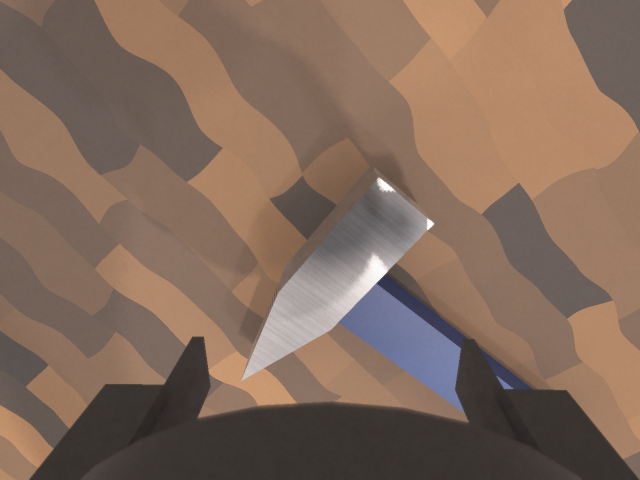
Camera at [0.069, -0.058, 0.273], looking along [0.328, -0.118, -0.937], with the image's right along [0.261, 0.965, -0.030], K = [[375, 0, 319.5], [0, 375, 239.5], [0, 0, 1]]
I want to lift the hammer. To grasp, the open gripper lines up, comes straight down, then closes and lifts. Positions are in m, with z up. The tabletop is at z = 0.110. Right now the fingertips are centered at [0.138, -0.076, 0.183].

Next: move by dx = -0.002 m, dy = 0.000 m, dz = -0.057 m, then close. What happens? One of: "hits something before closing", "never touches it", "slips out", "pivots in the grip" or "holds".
holds

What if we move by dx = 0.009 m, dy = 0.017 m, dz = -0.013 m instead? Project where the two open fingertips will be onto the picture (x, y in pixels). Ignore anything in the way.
[278, 345] and [502, 347]

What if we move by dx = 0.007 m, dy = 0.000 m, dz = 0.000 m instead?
[216, 377] and [460, 380]
